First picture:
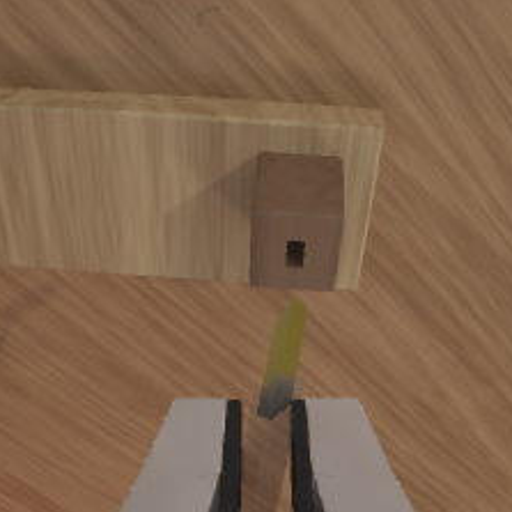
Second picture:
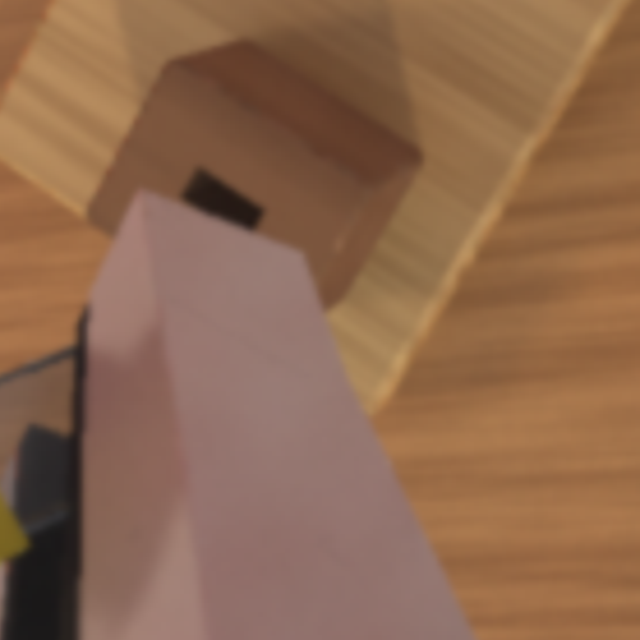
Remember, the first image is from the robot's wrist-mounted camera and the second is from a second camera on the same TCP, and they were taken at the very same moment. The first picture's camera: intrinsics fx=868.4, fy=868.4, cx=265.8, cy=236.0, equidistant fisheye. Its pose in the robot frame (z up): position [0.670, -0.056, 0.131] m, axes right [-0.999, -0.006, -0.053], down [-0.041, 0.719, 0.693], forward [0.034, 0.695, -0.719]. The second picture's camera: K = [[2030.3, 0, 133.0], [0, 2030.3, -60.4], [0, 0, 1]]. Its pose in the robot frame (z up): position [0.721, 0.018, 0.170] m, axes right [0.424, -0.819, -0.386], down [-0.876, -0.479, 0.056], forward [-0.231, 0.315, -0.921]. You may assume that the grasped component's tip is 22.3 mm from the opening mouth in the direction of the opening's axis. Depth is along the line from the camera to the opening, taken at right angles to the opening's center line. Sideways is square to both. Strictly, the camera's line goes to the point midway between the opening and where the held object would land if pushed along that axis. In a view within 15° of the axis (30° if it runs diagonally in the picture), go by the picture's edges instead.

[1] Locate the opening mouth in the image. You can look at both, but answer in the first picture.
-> x=295, y=254
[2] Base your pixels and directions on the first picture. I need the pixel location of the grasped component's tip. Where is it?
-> x=293, y=306
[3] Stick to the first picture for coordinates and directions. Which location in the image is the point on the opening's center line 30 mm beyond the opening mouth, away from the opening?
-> x=289, y=393
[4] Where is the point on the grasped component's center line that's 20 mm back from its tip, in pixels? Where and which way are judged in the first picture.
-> x=271, y=419
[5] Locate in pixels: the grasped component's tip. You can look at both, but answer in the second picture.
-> x=248, y=353
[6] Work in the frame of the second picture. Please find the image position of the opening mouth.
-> x=222, y=204
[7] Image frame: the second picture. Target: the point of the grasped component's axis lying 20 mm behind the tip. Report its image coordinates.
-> x=140, y=399
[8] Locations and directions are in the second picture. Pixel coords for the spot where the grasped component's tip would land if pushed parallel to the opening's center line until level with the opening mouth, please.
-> x=346, y=282
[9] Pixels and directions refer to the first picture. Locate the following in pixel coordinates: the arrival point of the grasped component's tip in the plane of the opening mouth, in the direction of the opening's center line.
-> x=297, y=206
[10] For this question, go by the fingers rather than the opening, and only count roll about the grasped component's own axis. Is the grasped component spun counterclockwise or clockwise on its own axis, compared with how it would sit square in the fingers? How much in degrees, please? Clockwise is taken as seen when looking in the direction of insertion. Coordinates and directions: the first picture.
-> 27° clockwise
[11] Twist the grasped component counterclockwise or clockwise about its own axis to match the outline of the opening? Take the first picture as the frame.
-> Counterclockwise
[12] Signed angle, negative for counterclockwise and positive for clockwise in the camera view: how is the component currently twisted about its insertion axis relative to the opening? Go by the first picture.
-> 24°
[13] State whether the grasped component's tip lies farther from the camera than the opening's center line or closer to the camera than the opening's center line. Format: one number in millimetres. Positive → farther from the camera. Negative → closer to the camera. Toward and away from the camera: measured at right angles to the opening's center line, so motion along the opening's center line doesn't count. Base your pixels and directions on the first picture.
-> -11.4
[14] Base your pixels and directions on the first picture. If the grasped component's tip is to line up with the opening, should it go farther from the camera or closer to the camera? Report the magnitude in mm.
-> 11.4 mm farther
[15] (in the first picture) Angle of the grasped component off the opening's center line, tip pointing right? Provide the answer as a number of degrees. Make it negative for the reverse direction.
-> 6
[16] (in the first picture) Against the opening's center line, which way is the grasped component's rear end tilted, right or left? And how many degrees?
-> 6° left
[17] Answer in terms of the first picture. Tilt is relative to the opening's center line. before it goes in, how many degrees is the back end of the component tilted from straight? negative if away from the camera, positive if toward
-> -2°
